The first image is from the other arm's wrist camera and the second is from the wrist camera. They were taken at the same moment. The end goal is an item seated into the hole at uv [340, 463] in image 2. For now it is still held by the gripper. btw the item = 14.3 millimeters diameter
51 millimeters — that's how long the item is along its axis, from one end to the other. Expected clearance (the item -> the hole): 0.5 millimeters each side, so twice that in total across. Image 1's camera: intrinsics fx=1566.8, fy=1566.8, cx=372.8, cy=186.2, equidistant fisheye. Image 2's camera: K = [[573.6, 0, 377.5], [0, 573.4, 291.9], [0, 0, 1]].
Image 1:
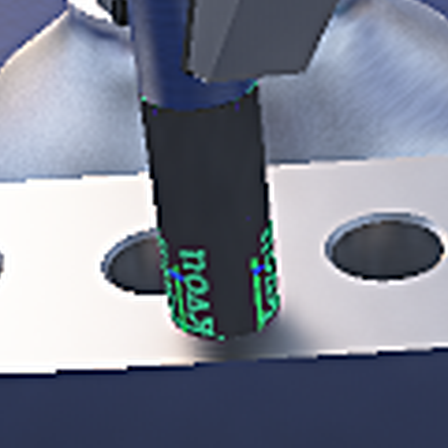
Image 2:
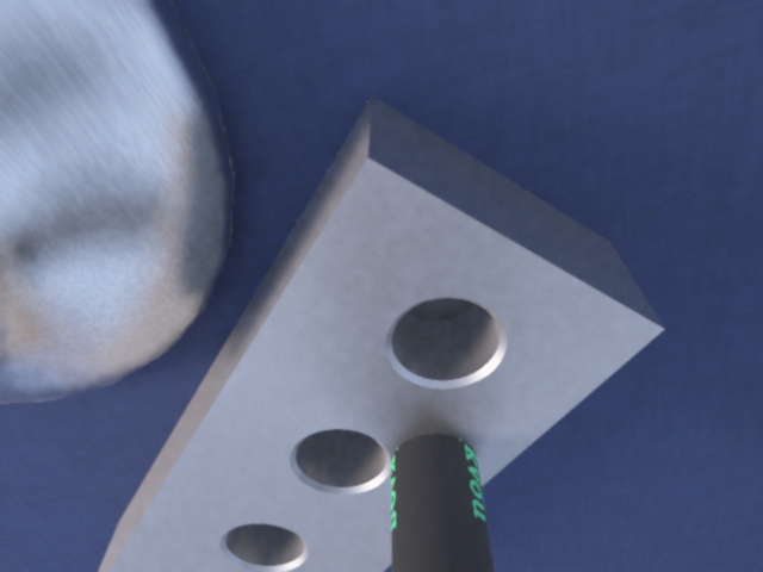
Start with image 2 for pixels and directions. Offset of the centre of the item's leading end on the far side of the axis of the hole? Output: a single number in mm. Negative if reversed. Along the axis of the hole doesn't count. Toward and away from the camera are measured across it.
-1
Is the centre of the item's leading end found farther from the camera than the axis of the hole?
no
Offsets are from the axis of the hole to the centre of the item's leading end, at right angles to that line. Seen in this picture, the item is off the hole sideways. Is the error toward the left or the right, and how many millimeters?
Toward the right, 16 mm
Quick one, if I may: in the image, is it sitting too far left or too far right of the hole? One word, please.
right
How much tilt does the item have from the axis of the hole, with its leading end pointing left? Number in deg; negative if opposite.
0.0
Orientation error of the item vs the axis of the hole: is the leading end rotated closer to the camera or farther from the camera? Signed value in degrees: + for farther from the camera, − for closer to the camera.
0.0
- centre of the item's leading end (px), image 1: [224, 308]
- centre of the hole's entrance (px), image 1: [162, 259]
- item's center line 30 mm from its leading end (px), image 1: [200, 103]
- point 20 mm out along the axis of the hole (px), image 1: [144, 131]
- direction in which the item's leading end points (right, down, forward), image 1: [0.05, 0.86, 0.51]
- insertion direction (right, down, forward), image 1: [0.05, 0.86, 0.51]
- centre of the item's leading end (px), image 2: [433, 460]
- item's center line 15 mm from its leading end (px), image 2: [440, 545]
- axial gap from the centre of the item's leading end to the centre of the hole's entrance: 0 mm
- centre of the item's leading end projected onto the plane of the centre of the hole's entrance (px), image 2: [433, 460]
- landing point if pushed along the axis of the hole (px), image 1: [225, 309]
